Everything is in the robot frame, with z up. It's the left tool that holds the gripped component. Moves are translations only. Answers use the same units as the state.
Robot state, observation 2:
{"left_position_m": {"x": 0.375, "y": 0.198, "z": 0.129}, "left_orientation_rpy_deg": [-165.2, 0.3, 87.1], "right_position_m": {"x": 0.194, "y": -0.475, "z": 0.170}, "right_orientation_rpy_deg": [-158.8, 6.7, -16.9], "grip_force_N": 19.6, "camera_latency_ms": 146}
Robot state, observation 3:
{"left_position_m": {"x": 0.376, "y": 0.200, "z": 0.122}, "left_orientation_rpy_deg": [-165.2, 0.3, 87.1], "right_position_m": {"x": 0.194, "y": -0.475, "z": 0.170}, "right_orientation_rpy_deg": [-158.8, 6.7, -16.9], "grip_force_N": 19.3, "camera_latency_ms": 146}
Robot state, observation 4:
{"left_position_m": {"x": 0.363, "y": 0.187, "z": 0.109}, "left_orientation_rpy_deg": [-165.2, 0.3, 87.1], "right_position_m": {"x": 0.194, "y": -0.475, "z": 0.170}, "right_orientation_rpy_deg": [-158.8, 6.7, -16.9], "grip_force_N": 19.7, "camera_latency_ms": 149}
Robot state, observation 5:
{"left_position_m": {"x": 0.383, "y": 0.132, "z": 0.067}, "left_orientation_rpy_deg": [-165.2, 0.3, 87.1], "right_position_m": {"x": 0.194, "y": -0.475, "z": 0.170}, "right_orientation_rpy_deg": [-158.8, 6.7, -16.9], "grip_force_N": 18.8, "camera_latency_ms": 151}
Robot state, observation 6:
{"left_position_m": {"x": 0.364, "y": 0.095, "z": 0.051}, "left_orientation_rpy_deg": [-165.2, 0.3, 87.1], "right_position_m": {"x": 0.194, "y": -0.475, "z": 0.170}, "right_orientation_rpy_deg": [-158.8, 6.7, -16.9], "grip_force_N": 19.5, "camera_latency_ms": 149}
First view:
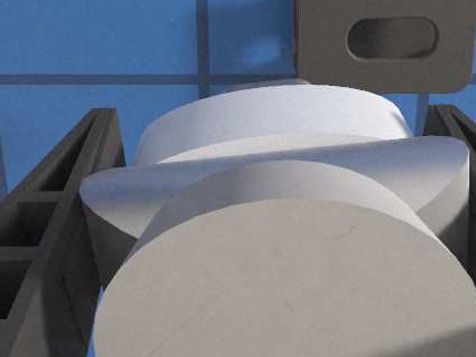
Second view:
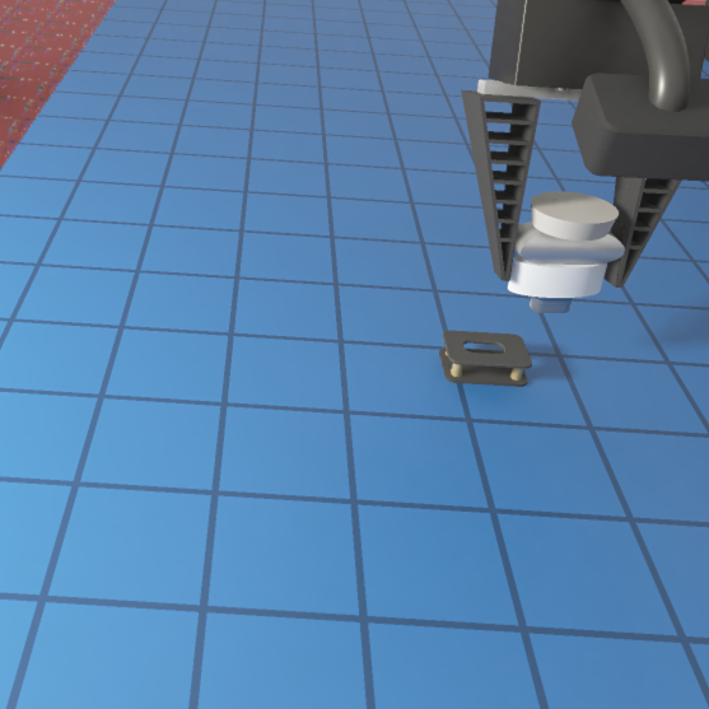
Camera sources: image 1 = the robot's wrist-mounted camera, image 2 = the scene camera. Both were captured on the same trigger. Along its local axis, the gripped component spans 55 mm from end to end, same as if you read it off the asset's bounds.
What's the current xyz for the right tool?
{"x": 0.194, "y": -0.475, "z": 0.170}
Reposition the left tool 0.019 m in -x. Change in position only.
{"x": -0.019, "y": 0.000, "z": 0.000}
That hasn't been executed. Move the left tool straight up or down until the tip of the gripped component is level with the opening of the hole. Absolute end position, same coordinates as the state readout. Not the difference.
{"x": 0.364, "y": 0.095, "z": 0.030}
